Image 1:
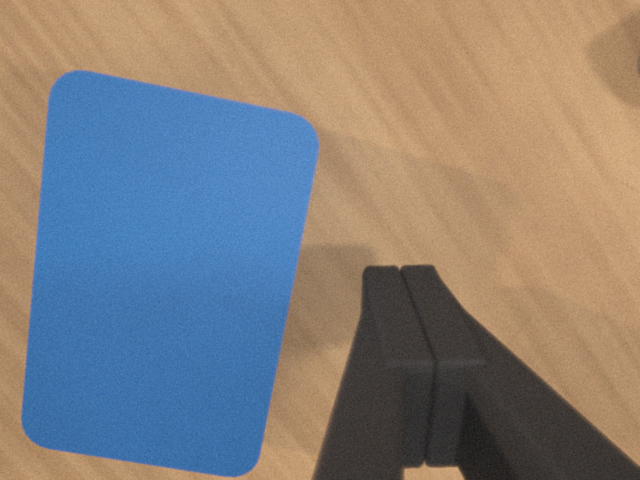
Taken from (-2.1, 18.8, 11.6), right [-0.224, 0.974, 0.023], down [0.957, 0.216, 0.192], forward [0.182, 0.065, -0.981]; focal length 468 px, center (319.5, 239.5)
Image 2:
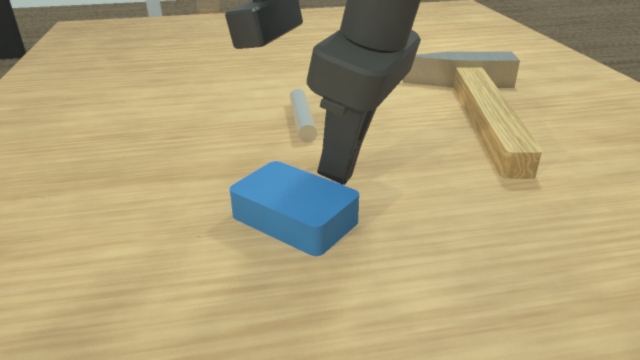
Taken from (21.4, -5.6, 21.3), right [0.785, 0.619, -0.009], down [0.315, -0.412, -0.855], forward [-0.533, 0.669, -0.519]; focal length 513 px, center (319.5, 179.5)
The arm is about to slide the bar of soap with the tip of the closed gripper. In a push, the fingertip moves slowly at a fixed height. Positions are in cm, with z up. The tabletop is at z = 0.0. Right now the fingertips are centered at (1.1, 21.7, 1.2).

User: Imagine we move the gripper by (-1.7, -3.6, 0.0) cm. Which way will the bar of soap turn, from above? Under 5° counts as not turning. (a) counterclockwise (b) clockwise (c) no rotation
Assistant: a
